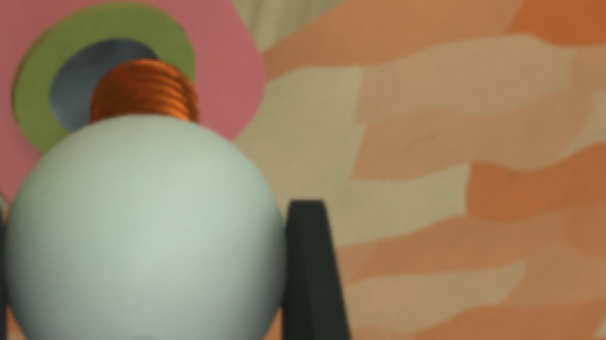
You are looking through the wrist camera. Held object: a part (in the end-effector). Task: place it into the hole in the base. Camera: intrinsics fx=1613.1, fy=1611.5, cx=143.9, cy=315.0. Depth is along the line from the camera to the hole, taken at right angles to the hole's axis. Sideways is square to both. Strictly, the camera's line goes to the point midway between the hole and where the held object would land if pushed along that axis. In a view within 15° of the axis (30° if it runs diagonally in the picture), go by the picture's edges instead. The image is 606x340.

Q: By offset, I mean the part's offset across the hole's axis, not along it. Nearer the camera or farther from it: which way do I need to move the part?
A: Nearer the camera.
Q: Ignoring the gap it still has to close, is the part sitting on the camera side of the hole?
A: No
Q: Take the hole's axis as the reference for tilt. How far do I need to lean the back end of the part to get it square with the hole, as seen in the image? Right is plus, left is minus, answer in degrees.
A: 15°
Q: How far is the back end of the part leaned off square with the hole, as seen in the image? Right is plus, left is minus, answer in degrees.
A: -15°
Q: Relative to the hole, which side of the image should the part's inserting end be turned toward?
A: Left
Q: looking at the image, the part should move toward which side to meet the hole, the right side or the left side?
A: the left side
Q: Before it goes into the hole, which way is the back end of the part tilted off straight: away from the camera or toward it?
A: The back end is tilted 14° toward the camera.
